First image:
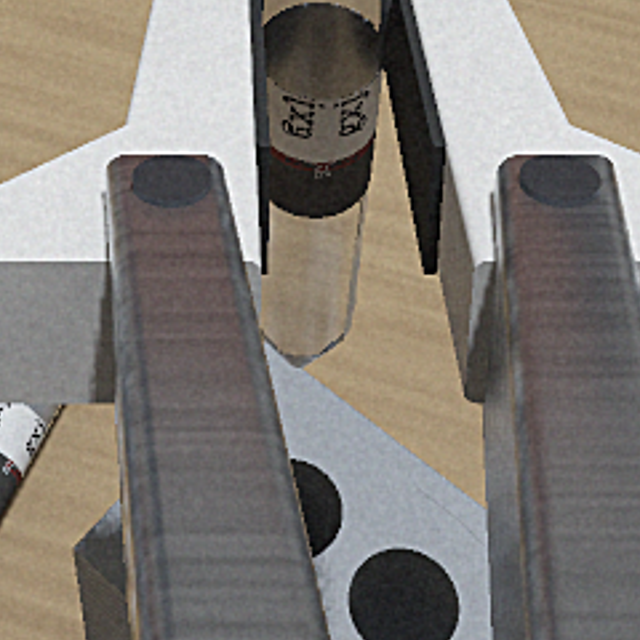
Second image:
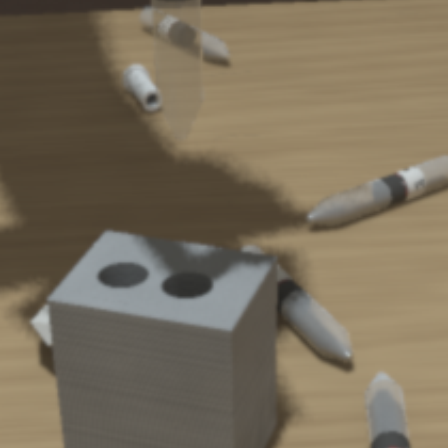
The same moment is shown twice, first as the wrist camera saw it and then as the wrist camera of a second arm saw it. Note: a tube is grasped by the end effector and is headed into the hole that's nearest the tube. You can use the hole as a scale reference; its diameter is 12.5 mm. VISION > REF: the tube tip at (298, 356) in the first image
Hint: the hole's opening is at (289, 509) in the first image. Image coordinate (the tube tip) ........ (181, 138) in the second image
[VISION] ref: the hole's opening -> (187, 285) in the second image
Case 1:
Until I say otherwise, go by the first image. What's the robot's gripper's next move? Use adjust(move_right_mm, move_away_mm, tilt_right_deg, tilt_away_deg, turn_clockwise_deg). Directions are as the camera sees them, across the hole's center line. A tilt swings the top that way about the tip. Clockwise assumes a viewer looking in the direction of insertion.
adjust(0.3, 1.0, 0, 0, 0)
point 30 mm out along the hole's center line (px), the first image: (299, 381)
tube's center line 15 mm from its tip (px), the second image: (179, 72)
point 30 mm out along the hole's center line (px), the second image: (182, 168)
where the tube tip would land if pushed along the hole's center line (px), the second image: (187, 282)
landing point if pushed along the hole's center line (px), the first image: (286, 517)
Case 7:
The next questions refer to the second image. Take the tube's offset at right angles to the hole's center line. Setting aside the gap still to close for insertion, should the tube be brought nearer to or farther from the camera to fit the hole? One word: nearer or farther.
nearer
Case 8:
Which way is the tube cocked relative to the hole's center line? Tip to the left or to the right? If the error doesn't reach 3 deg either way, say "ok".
ok
